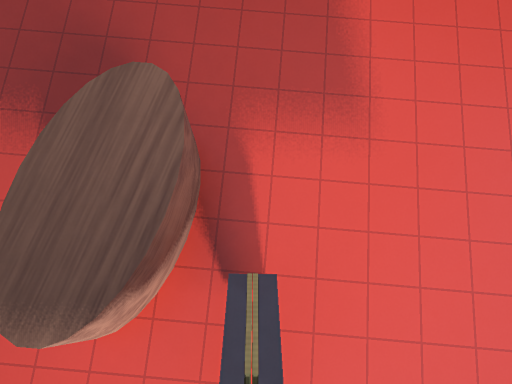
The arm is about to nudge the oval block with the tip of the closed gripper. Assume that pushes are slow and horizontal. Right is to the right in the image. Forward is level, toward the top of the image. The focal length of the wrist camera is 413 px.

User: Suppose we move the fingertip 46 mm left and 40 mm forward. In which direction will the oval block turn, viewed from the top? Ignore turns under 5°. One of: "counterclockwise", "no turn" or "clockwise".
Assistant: counterclockwise

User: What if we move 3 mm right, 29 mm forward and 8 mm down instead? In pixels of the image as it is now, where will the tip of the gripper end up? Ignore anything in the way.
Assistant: [261, 214]
